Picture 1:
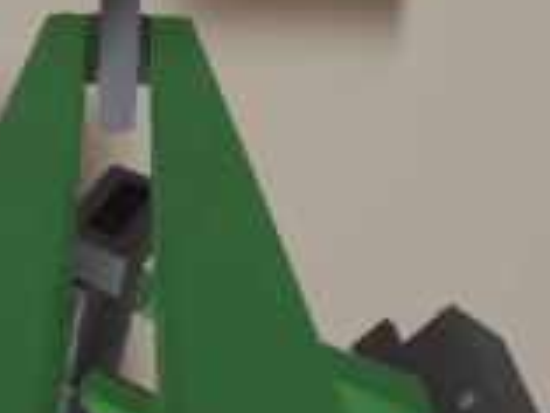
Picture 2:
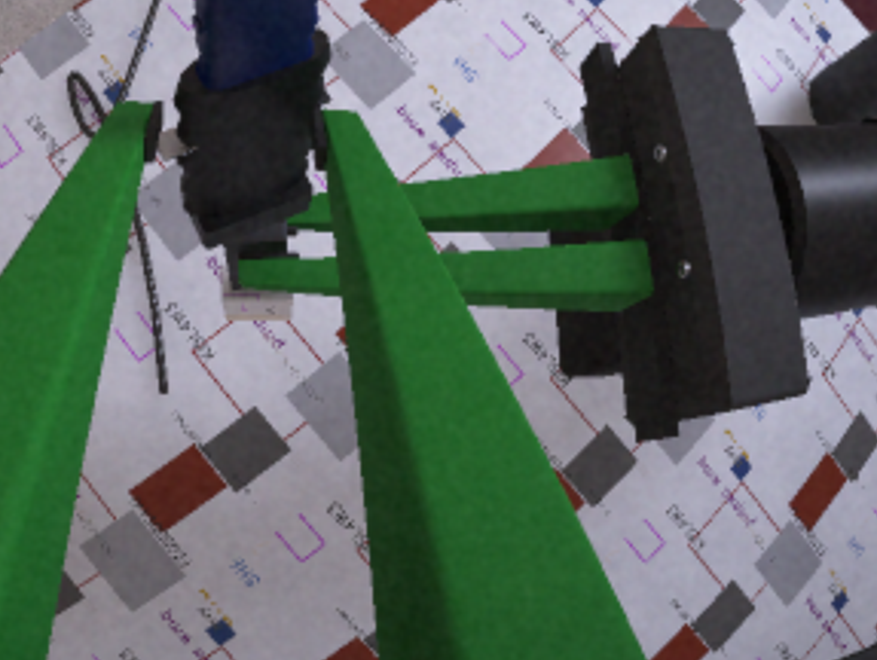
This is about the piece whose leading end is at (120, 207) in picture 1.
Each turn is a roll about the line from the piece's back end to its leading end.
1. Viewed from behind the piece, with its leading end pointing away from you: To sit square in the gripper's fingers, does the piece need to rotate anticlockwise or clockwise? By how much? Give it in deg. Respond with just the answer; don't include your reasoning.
clockwise, 26°
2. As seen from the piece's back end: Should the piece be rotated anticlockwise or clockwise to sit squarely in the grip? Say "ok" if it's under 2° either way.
clockwise
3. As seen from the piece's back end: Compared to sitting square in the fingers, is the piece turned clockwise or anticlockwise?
anticlockwise
